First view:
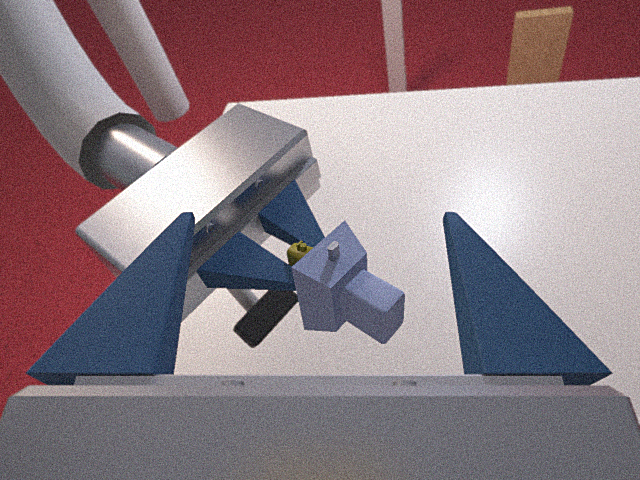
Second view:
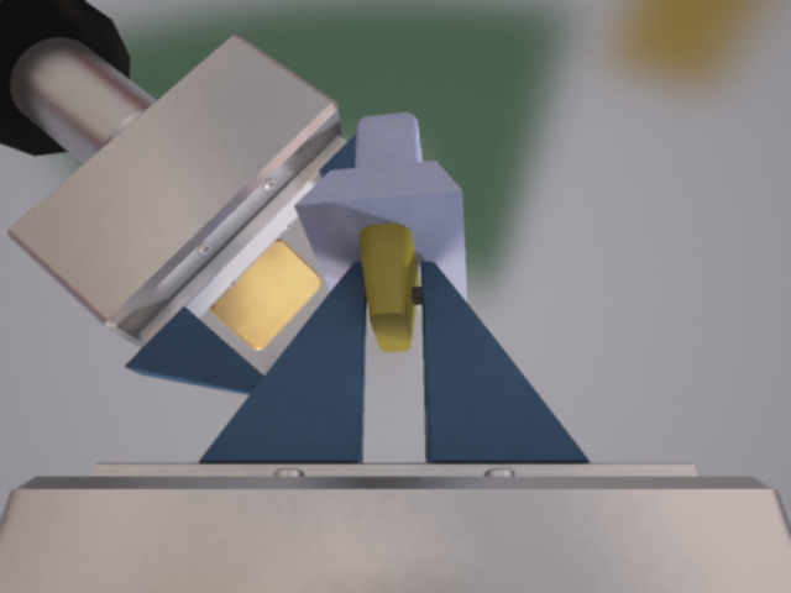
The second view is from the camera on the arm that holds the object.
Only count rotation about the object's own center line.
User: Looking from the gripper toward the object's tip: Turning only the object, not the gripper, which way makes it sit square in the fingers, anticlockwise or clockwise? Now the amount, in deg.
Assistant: 8° clockwise
